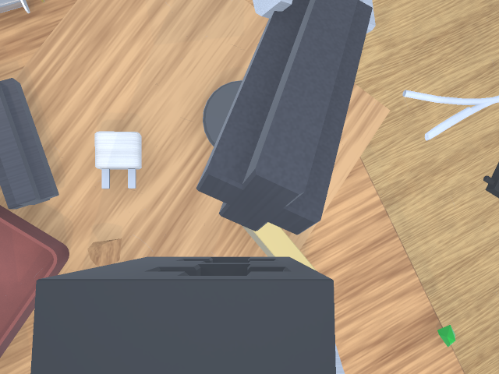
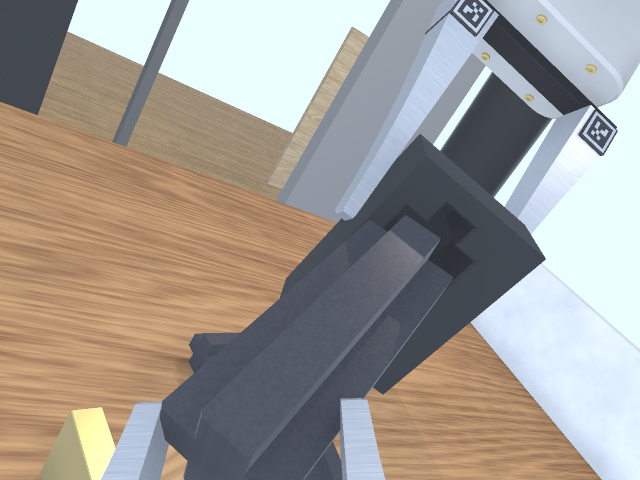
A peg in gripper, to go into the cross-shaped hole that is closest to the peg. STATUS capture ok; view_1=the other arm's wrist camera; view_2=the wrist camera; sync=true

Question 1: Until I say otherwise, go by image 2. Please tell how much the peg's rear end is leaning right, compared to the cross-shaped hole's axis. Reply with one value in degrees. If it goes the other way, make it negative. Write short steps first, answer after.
Tip at (403, 260)
50 mm back along its center line: (331, 338)
If it were straight, that would be at (411, 341)
The difference has a component of 80.8 px left
At about 3.4 px/mm, that's 80.8 / 3.4 = 23.8 mm
Its rear end leans asin(23.8 / 50) = 28° that way, so its tip points right
So: -28

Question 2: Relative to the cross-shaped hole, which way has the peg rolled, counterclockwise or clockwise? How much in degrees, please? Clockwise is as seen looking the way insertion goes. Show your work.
Across its tip, its midline runs from (366, 233) to (443, 287)
Matched to the cross-shaped hole, that would run from (372, 225) to (435, 294)
So it's rolled about 17° counterclockwise
So: Counterclockwise, 17°

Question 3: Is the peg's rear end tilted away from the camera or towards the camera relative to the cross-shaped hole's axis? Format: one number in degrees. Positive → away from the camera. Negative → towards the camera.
1

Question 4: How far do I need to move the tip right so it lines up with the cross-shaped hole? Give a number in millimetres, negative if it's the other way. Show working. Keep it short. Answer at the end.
Tip at (403, 260), cross-shaped hole at (427, 248)
Gap along the axis ≈ 18.0 mm
Pushed straight in, it lands at (402, 239)
Its miss has a component of 23.7 px left
Scale that way ≈ 2.53 px/mm
Offset = 23.7 / 2.53 = 9.4 mm
So: 9.4

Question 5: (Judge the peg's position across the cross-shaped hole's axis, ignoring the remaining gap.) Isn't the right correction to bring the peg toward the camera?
No

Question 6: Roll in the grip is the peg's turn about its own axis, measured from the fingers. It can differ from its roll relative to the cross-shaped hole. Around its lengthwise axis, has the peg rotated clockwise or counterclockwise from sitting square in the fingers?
Clockwise
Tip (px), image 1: (255, 206)
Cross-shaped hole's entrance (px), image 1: (220, 269)
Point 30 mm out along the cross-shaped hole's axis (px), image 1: (220, 165)
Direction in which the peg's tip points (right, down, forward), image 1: [-0.29, 0.83, -0.47]
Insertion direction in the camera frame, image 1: [0.00, 0.99, -0.12]
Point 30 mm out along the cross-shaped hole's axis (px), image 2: (434, 286)
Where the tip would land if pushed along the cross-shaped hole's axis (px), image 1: (255, 268)

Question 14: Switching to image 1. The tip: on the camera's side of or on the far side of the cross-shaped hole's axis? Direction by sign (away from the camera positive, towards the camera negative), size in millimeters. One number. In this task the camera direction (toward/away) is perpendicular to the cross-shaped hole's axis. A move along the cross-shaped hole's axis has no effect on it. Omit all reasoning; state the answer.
3.4
